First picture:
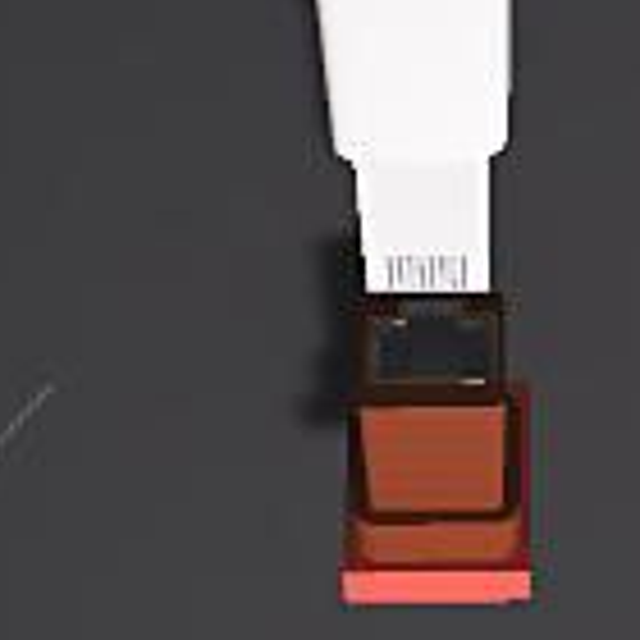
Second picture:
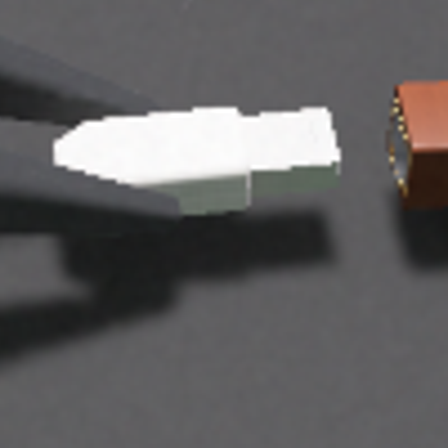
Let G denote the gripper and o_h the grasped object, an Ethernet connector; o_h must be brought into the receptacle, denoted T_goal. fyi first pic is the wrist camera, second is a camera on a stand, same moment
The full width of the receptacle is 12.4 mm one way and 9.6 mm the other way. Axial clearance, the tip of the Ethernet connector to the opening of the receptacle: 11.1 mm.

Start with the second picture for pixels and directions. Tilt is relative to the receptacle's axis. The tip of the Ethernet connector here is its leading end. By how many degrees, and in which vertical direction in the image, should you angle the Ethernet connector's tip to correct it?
2.4° down

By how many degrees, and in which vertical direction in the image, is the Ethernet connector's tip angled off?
2.4° up

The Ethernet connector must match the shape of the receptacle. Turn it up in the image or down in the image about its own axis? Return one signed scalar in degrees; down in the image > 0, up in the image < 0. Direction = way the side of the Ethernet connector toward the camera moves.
-1.4

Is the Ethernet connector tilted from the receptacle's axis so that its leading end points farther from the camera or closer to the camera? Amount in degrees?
1.3° closer

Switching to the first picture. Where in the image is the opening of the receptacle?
(432, 349)

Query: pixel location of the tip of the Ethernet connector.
(429, 266)

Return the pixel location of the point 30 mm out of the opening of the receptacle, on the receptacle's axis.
(421, 73)

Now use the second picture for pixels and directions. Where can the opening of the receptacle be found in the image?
(399, 147)

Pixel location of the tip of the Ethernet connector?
(333, 148)

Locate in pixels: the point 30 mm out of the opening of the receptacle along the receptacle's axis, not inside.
(218, 158)

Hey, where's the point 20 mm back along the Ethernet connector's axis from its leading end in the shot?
(212, 160)

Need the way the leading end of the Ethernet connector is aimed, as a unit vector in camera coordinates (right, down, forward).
[0.99, -0.11, 0.09]

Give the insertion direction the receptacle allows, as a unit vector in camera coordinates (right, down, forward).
[0.99, -0.06, 0.12]

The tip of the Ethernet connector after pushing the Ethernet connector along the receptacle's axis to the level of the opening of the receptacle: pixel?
(400, 143)

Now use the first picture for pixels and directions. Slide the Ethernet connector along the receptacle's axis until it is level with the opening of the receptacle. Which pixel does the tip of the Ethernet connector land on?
(432, 354)

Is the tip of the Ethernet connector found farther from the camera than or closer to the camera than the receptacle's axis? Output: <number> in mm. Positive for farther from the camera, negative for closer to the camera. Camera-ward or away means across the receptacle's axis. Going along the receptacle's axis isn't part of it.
-0.7
